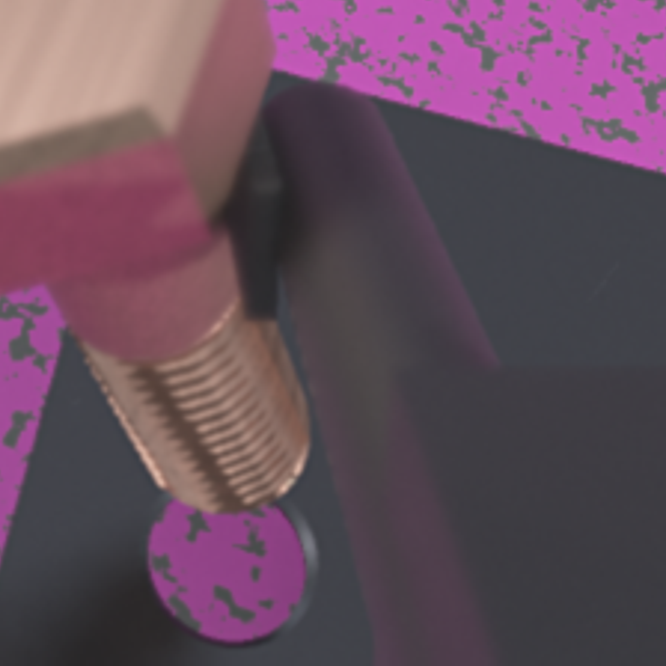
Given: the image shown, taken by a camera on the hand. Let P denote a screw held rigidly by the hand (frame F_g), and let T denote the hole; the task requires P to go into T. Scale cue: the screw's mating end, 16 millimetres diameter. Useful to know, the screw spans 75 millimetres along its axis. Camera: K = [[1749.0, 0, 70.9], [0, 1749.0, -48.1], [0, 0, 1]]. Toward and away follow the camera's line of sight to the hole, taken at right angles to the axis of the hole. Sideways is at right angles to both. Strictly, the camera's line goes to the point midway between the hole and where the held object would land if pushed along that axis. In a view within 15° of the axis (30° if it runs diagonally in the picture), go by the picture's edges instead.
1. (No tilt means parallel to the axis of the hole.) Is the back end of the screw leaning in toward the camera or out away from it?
toward
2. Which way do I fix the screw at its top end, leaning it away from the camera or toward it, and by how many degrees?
Away from the camera, 11°
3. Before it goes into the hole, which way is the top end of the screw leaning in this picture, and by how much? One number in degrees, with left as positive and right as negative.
17°
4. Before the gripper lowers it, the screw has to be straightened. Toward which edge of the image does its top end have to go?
Right
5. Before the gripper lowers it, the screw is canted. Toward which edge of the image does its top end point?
Left
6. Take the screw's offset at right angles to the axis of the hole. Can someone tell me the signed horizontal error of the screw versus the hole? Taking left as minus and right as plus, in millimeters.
-5 mm
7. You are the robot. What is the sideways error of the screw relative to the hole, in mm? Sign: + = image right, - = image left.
-5 mm
